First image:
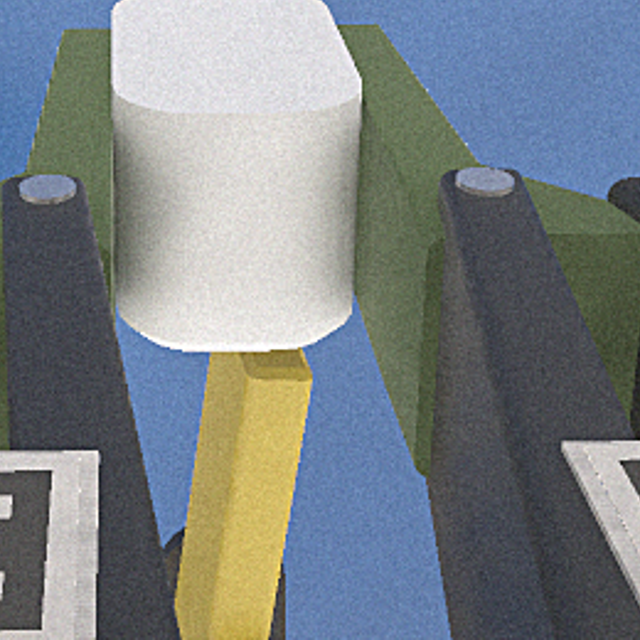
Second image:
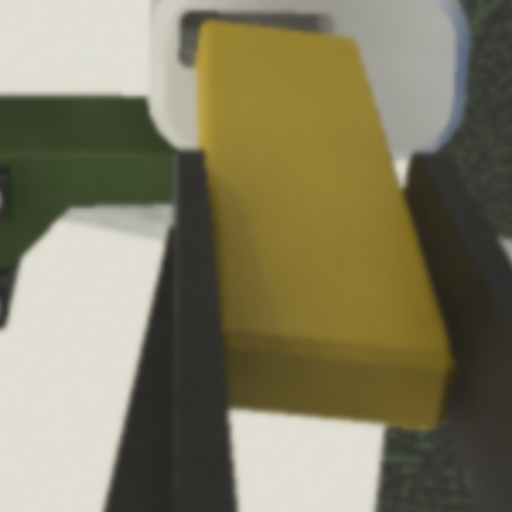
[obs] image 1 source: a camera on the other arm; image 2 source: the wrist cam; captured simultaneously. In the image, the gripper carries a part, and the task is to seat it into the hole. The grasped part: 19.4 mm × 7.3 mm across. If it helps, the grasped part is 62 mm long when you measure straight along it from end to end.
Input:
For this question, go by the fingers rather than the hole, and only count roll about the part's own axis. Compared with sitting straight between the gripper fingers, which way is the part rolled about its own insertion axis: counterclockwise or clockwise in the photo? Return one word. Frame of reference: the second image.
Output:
clockwise

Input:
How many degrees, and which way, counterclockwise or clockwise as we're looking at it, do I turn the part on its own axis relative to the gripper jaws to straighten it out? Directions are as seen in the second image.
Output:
6 degrees counterclockwise

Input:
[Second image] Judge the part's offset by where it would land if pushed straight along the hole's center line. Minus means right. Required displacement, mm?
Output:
2.0 mm

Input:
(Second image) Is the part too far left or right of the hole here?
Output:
right

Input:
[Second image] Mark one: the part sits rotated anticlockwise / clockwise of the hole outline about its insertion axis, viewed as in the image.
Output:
clockwise

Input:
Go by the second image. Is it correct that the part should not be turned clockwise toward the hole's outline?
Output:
Yes

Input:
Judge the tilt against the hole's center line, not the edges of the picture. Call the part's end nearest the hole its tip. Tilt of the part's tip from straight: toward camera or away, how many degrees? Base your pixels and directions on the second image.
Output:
Toward, 7°

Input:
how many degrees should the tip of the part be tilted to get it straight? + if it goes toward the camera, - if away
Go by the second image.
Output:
-7°

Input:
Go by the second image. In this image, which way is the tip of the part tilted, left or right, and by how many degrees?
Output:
Right, 2 degrees

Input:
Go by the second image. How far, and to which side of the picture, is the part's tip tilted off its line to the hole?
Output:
2° to the right

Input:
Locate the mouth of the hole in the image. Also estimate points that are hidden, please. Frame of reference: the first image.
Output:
(266, 294)

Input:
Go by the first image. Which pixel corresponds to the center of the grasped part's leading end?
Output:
(264, 325)

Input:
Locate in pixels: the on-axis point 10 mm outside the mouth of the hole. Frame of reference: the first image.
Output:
(265, 374)

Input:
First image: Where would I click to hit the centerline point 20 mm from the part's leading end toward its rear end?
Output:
(241, 476)

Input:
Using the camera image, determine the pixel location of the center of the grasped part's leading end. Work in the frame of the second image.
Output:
(276, 53)

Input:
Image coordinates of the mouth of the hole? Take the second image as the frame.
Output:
(256, 41)

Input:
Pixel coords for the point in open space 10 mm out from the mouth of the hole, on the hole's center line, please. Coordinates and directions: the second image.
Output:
(262, 67)

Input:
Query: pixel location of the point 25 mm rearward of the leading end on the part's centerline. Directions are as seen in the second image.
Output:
(293, 156)

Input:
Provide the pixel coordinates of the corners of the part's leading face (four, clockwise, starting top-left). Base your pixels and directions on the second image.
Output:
(208, 24), (350, 41), (343, 81), (202, 65)

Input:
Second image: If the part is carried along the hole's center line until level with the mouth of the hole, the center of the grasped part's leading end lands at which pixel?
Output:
(272, 40)

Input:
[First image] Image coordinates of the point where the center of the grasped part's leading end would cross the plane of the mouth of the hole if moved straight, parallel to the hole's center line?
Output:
(265, 285)

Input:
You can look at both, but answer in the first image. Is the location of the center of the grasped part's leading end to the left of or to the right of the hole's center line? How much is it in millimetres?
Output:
0.1 mm left
